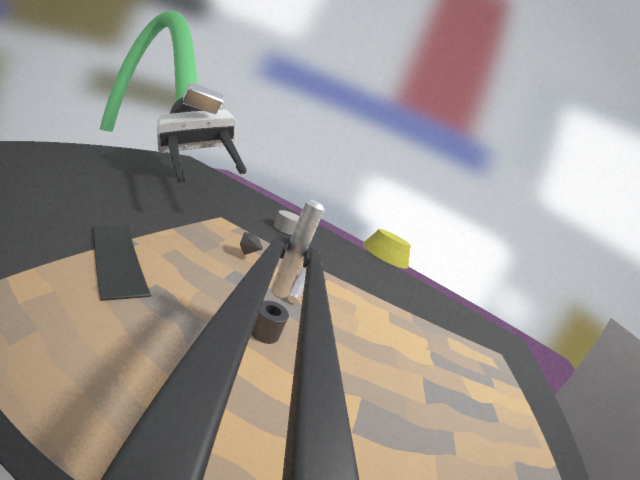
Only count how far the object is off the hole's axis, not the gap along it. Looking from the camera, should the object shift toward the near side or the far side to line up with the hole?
Far side
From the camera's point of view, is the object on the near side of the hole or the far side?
The near side.
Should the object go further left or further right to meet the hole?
right
